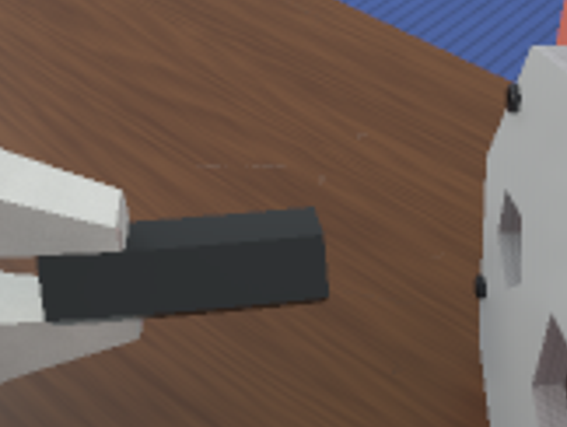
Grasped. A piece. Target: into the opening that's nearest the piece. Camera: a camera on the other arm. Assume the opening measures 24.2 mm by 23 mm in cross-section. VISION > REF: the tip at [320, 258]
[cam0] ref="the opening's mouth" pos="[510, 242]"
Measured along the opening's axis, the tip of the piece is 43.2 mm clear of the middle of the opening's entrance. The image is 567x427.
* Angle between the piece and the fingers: 6°

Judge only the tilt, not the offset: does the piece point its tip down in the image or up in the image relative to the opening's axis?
Up

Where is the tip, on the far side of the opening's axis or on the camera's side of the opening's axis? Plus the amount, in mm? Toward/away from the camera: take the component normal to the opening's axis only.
Hard to tell from this view: probably between 7.0 mm to the camera's side and 8.0 mm to the far side. I'd look again from closer, or from another side.

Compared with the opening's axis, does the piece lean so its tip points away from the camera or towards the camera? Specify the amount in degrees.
Away, 4°

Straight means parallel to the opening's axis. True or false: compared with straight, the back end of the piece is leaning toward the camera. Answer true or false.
true
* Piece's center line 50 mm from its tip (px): [100, 277]
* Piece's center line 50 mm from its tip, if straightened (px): [101, 260]
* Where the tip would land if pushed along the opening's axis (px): [507, 250]
